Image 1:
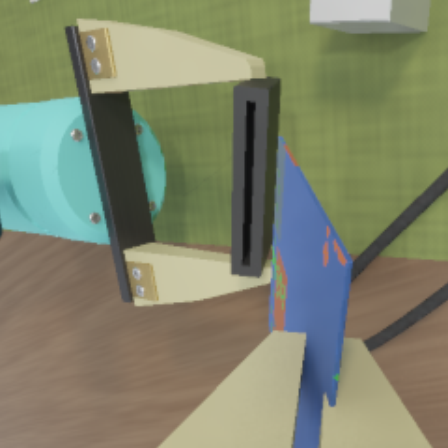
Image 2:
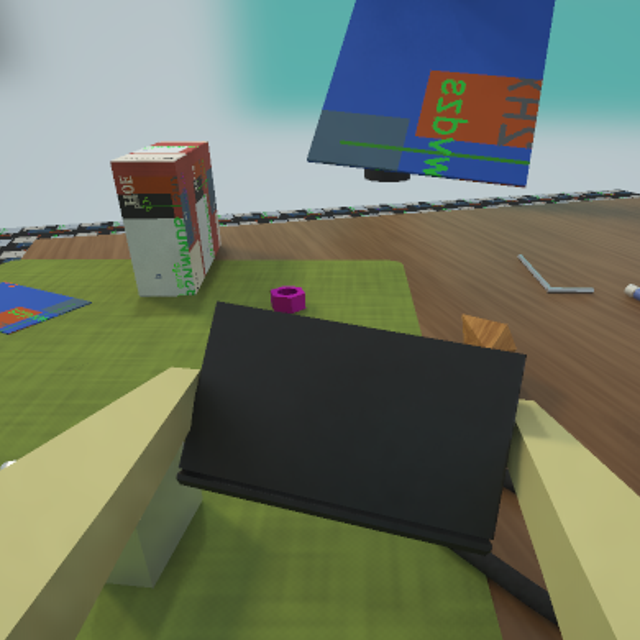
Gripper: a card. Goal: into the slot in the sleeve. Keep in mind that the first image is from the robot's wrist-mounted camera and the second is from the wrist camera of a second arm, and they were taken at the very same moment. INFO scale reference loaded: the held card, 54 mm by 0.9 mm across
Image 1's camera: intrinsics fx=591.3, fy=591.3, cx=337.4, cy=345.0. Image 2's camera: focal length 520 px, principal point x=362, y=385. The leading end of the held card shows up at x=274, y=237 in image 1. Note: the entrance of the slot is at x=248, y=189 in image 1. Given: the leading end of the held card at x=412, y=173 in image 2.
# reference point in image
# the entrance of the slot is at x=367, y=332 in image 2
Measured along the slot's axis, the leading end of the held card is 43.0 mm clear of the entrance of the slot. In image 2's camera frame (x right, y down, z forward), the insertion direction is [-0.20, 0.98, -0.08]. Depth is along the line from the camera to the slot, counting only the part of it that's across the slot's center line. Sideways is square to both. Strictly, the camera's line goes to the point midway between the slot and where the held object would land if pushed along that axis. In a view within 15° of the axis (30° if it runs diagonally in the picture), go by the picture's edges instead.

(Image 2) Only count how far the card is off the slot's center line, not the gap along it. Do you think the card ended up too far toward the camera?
No
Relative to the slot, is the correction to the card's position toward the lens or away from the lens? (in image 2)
Toward the lens
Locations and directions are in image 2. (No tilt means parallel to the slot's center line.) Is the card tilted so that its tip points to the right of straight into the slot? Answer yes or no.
no
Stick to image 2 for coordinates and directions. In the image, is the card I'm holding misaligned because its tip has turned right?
No
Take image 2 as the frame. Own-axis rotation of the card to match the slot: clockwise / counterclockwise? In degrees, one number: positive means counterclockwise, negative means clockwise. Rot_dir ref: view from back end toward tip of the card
0
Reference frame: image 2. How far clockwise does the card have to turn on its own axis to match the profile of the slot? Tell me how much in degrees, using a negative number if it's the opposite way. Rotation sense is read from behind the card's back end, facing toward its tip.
0
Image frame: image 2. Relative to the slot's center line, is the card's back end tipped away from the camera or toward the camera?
Away
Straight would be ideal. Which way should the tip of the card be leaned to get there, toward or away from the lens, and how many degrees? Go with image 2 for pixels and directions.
Away from the lens, 12°
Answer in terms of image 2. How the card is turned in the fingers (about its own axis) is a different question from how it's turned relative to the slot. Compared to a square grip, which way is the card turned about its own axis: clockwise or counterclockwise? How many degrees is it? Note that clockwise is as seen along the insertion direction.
0°
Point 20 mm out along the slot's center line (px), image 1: x=238, y=205
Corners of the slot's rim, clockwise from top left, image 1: x=246, y=100, x=255, y=101, x=250, y=266, x=242, y=265
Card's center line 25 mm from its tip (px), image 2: x=431, y=94
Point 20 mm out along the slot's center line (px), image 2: x=386, y=241
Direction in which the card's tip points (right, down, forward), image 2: [-0.22, 0.93, -0.29]
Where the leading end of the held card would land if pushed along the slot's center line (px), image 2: x=377, y=345
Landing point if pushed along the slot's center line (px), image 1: x=288, y=195
